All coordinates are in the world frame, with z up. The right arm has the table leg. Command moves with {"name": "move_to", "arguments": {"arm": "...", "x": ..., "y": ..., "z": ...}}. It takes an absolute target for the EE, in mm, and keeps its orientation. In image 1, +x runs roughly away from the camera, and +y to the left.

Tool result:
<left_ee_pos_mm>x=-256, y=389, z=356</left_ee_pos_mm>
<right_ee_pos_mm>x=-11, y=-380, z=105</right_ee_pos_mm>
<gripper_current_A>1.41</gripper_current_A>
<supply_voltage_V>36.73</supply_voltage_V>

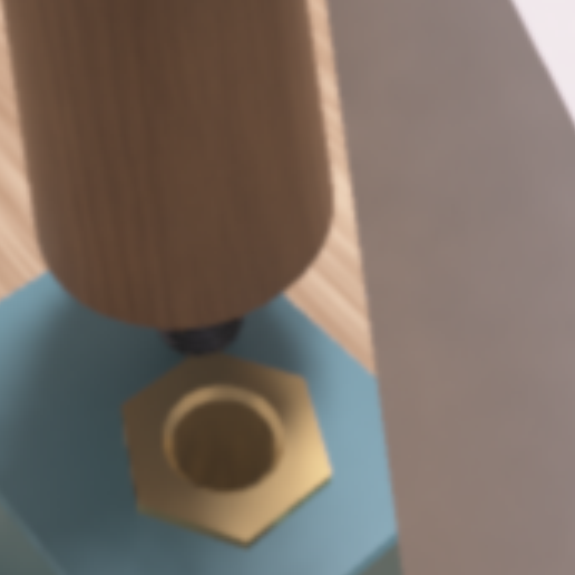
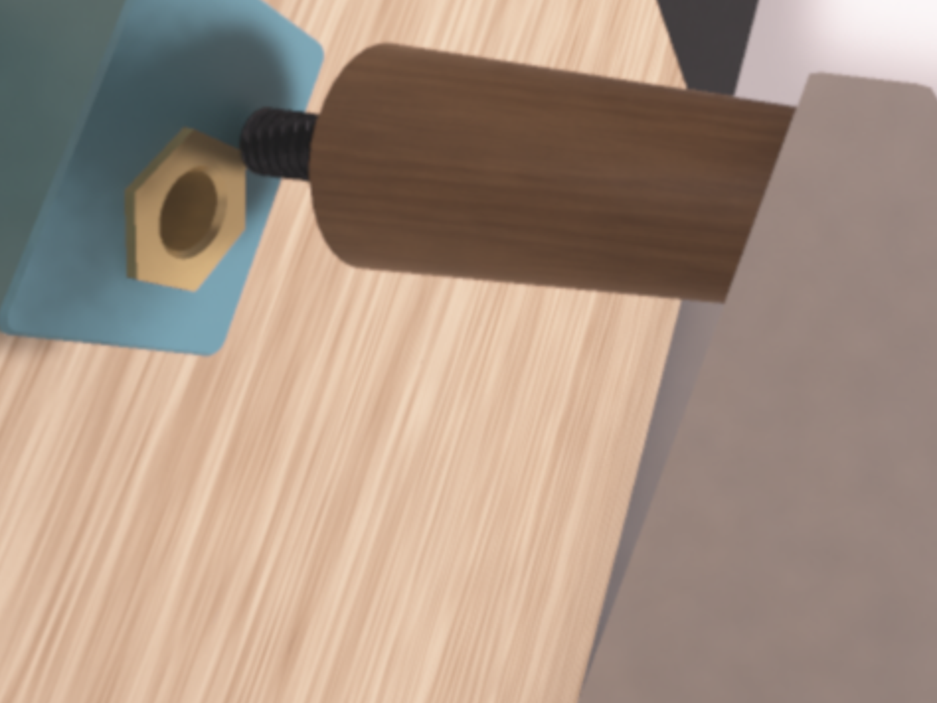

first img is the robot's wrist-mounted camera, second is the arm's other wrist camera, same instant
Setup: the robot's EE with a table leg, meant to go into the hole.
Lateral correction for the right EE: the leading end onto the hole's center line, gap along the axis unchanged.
{"name": "move_to", "arguments": {"arm": "right", "x": -25, "y": -383, "z": 105}}

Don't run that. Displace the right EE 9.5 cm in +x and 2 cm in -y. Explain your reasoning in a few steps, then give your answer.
Now at x=-11, y=-380, z=105
Move by x=95, y=-20, z=0
x: -11 + 95 = 84
y: -380 - 20 = -400
z: 105 + 0 = 105
Answer: {"name": "move_to", "arguments": {"arm": "right", "x": 84, "y": -400, "z": 105}}

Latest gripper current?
1.41 A
